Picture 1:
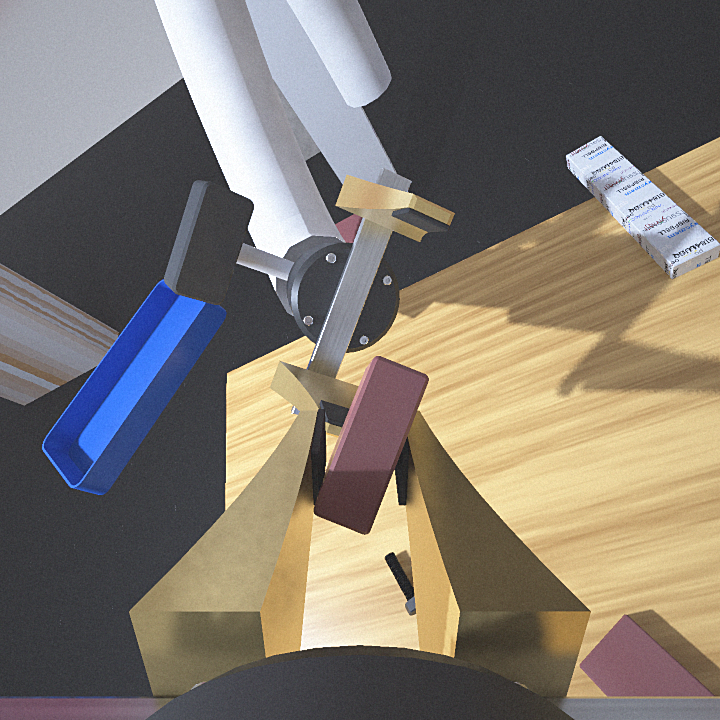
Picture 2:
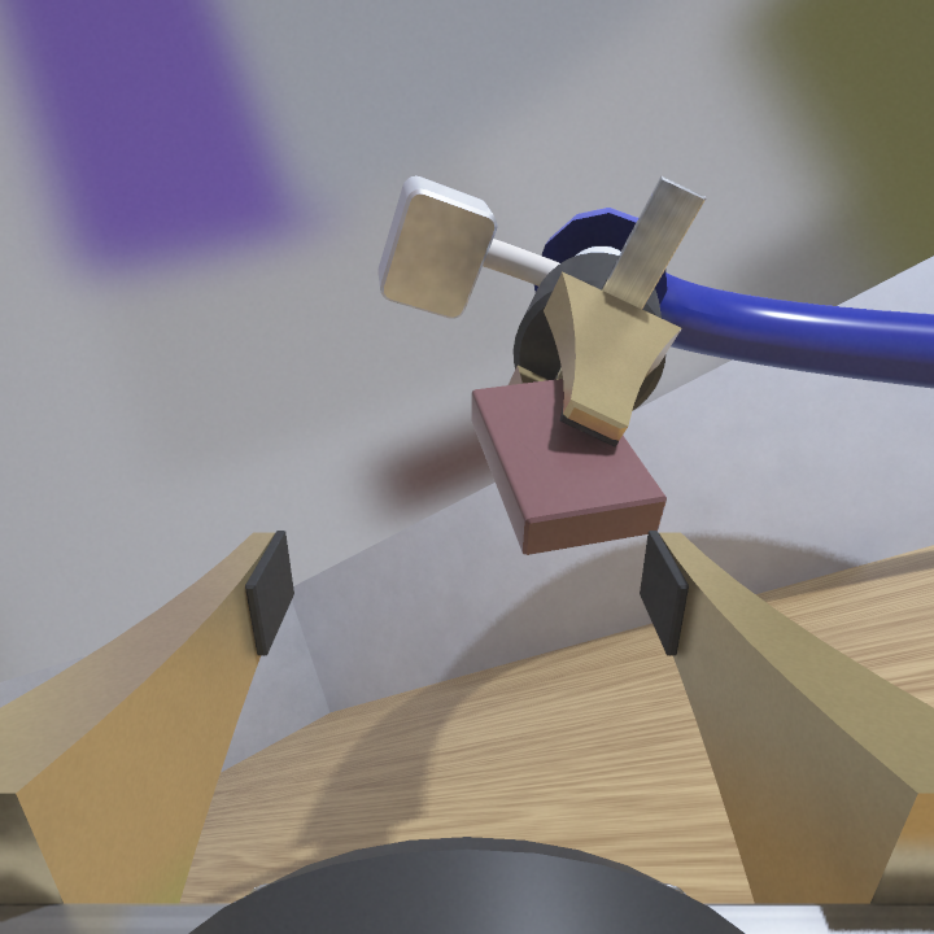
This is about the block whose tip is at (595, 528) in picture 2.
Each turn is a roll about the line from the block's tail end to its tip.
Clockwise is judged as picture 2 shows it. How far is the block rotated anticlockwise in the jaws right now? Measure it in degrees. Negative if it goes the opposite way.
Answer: 21.7
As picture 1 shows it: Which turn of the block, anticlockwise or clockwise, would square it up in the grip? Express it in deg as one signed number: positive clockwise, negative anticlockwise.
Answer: -21.7
